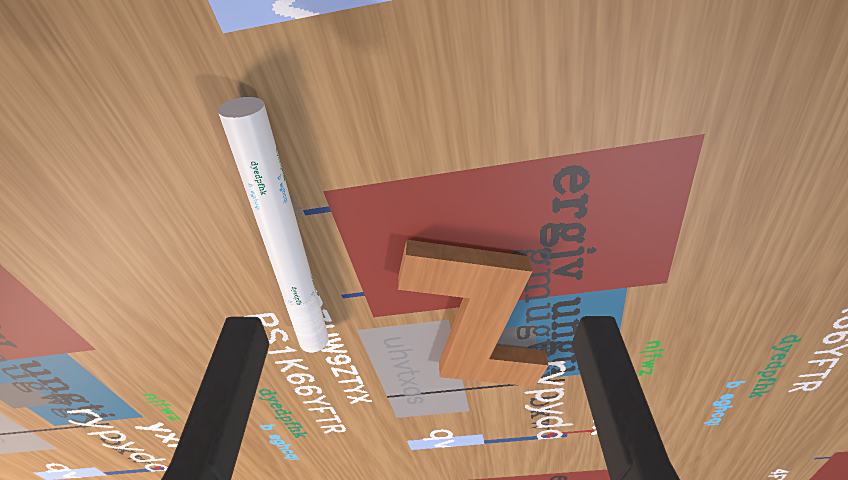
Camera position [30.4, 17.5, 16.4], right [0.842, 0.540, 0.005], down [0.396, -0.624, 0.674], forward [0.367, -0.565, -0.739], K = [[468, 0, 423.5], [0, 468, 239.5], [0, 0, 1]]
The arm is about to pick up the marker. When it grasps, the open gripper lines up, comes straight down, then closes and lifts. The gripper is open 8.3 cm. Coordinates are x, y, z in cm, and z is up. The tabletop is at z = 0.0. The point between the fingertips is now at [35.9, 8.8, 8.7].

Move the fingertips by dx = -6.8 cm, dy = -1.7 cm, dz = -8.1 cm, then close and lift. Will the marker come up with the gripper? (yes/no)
yes
